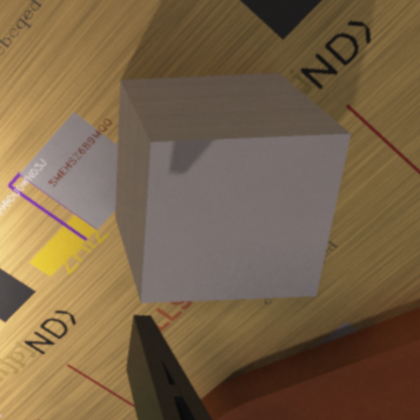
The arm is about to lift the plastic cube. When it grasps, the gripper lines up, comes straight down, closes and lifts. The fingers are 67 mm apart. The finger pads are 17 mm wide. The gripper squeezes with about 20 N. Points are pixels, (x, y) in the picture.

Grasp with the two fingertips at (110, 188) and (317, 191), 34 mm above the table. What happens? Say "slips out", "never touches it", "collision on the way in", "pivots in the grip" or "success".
success
